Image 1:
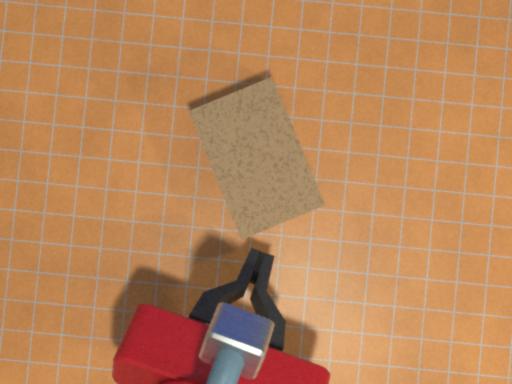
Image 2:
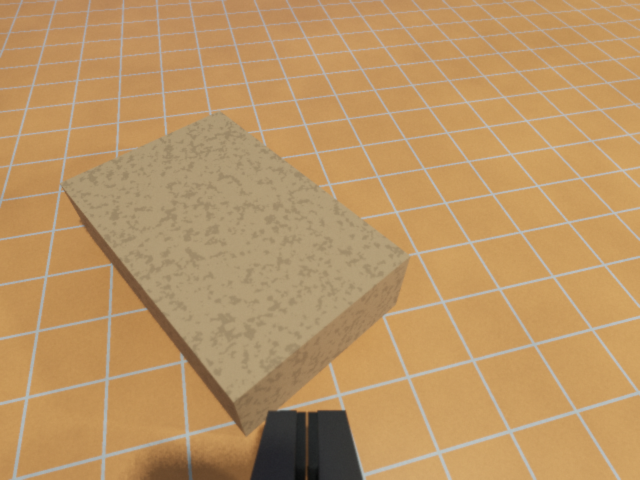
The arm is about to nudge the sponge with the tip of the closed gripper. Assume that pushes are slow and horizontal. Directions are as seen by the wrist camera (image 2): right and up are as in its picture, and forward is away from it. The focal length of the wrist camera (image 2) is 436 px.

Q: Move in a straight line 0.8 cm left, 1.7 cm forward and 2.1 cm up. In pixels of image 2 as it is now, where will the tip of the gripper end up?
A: [277, 328]

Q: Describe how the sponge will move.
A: It slides along with almost no turn.
